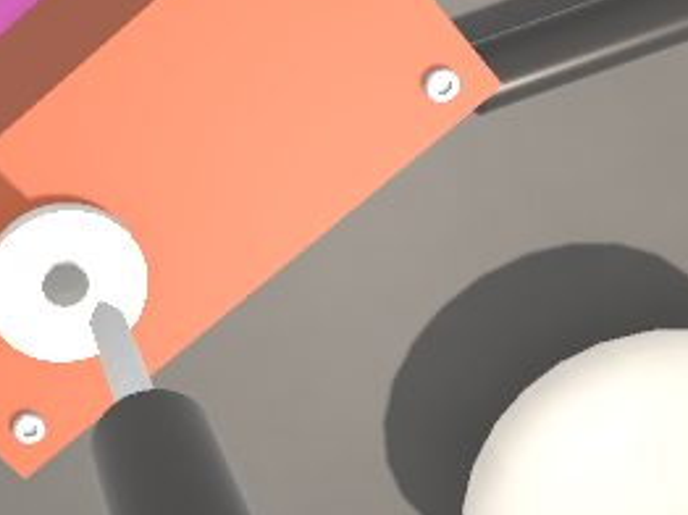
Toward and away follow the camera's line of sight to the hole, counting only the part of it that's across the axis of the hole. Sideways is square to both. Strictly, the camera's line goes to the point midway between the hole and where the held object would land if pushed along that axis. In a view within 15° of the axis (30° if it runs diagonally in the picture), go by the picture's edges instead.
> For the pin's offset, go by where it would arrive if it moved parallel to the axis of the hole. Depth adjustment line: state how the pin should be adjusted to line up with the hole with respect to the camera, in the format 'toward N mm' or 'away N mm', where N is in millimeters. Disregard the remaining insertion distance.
toward 1.9 mm

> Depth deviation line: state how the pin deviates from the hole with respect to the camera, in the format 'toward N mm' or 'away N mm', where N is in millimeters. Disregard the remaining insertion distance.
away 1.9 mm

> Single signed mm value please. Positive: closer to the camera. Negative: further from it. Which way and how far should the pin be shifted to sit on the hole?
1.9

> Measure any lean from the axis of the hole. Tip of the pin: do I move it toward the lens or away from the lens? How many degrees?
Toward the lens, 4°

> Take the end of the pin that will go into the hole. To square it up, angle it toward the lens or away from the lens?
Toward the lens

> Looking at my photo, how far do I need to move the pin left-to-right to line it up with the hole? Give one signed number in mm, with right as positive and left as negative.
-3.2 mm

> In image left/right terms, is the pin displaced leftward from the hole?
No
